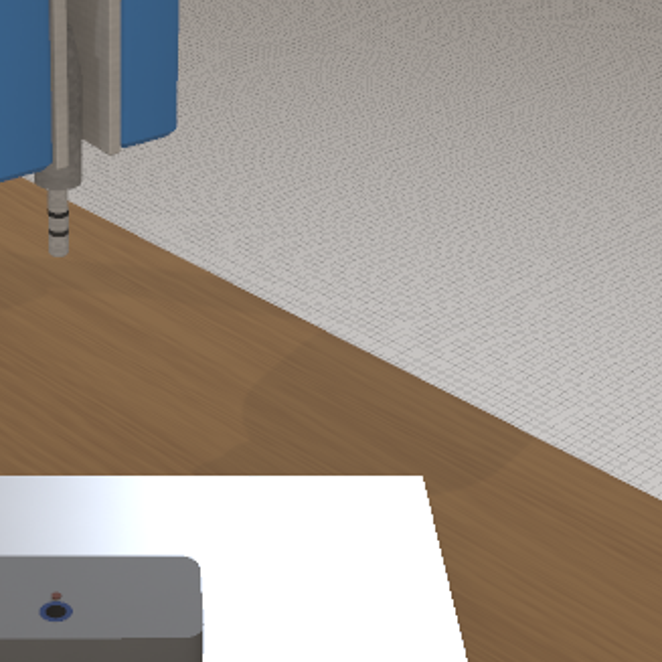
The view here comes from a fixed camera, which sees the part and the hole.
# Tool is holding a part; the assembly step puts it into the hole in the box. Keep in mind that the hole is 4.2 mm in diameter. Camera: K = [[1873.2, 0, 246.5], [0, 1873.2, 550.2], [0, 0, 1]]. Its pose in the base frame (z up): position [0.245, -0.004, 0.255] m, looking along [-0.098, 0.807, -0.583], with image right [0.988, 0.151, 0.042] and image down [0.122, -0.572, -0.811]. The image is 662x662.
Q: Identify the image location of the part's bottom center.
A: [58, 254]
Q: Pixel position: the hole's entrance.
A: [55, 611]
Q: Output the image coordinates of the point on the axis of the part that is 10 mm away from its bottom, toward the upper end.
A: [58, 202]
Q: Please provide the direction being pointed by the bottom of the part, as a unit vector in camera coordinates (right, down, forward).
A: [-0.05, 0.82, 0.58]
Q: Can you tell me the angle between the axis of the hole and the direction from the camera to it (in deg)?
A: 52
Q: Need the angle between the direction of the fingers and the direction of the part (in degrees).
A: 1
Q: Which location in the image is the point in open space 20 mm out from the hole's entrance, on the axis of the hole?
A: [53, 529]
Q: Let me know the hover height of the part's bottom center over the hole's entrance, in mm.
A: 77
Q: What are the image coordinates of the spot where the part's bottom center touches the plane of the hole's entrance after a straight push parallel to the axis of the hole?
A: [65, 601]
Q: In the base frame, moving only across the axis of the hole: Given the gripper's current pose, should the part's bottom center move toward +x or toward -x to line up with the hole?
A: -x
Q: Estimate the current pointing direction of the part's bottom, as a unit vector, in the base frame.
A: [-0.01, -0.01, -1.00]
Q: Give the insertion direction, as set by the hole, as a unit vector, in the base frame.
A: [0.00, 0.00, -1.00]
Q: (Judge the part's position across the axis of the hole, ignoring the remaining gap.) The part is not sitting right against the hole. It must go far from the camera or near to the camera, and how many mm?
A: Near to the camera, by 3 mm.
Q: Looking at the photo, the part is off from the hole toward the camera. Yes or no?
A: No
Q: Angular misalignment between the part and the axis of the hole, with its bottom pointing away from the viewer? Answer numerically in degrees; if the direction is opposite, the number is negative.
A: 0
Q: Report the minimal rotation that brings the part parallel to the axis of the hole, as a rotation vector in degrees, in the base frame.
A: [1, 0, 0]
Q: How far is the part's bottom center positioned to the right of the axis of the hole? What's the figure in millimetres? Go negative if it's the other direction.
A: 2
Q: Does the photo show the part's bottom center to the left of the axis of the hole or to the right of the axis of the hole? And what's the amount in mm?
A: 2 mm right
